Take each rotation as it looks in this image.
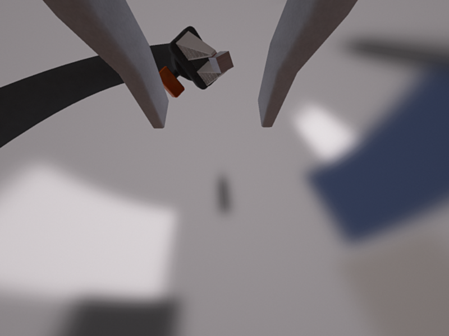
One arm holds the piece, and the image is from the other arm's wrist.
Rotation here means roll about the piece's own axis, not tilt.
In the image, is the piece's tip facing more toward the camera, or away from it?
Toward
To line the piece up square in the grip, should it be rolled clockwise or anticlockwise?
Anticlockwise
